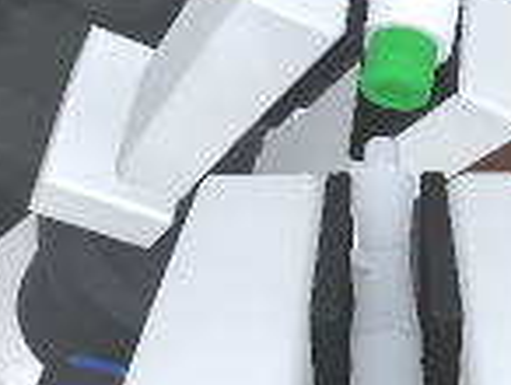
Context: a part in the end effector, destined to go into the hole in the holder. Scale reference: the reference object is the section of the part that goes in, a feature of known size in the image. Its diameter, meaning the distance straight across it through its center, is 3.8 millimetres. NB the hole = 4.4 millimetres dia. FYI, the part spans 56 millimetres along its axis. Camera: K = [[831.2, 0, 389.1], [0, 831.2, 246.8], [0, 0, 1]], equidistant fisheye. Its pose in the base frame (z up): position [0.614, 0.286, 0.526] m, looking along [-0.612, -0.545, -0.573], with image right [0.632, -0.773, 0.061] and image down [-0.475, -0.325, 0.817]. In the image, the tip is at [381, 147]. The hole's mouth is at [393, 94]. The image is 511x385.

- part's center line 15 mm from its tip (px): [383, 255]
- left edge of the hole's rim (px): [375, 90]
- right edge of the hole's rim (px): [411, 98]
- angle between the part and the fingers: 22°
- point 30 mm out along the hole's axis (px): [341, 340]
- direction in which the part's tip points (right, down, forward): [-0.02, -0.81, 0.58]
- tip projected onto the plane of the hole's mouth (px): [393, 90]
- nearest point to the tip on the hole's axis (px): [381, 151]

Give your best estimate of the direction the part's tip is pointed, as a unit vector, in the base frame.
[0.02, -0.04, -1.00]

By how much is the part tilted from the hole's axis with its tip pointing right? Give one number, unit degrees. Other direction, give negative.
-10

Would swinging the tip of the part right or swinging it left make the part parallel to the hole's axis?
right

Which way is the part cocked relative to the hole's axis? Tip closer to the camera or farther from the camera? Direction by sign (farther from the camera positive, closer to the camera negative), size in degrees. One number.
19

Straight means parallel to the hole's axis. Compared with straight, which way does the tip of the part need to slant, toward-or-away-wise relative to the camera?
Toward the camera

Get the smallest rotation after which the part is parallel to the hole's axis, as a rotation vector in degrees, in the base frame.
[2, -22, 1]
